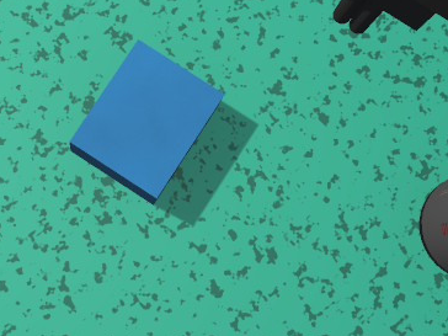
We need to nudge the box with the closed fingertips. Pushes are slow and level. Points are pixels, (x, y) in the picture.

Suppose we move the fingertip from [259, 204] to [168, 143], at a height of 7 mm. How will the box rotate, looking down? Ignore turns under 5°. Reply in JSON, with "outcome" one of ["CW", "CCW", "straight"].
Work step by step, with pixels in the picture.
In the picture, it goes mostly left.
The center of mass is at [145, 123].
The push's line passes through the center of mass.
Pushing left, through the center of mass, slides it with almost no turn.
Answer: {"outcome": "straight"}
